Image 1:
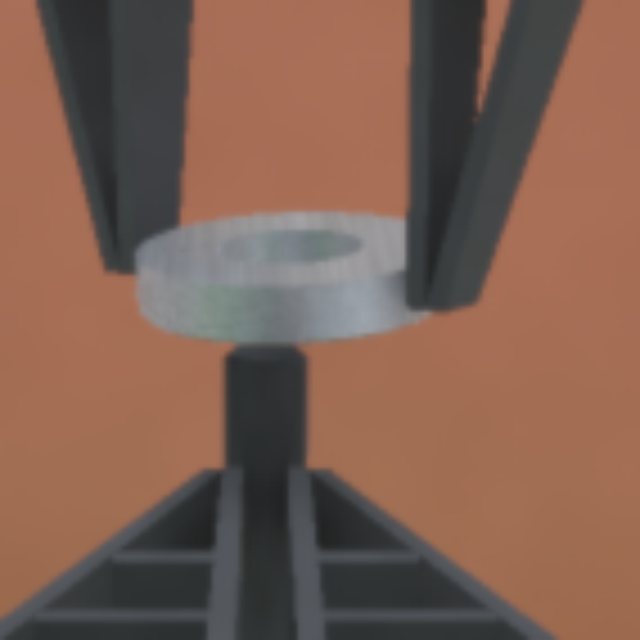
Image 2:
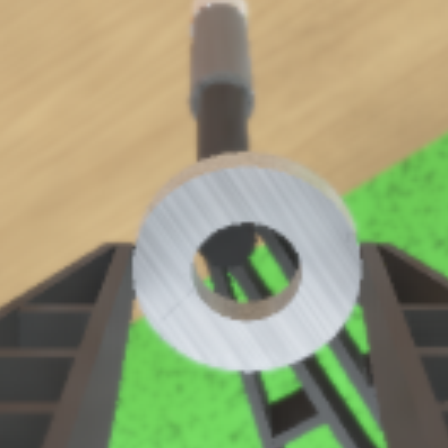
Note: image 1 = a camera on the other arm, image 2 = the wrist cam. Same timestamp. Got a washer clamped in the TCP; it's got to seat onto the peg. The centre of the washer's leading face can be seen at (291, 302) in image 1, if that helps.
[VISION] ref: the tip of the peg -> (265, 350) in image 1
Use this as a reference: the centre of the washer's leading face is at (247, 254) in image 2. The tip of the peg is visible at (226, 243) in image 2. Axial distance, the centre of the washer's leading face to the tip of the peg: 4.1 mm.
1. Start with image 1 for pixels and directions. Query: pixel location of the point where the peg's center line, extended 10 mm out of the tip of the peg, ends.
(266, 225)
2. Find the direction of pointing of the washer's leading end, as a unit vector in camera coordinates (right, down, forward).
[0.04, 0.93, 0.37]
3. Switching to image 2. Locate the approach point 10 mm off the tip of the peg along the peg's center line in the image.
(227, 281)
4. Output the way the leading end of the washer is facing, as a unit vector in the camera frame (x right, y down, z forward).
[0.02, -0.45, 0.89]
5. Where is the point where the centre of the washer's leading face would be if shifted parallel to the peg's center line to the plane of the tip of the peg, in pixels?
(246, 239)
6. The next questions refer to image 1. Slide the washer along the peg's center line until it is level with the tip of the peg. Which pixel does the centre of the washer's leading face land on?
(291, 353)
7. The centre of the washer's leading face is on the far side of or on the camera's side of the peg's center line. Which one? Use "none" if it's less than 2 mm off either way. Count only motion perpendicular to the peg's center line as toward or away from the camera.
none
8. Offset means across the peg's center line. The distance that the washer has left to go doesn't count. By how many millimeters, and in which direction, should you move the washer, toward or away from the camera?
0.7 mm away from the camera
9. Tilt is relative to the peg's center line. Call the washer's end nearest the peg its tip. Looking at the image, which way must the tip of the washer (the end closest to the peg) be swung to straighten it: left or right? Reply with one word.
left
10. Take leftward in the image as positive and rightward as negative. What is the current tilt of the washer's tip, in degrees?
-2°
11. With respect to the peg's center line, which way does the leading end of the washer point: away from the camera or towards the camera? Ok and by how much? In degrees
0°
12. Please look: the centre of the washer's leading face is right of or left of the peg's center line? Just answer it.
Right
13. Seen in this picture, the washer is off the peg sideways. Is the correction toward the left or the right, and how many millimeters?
Toward the left, 2.0 mm
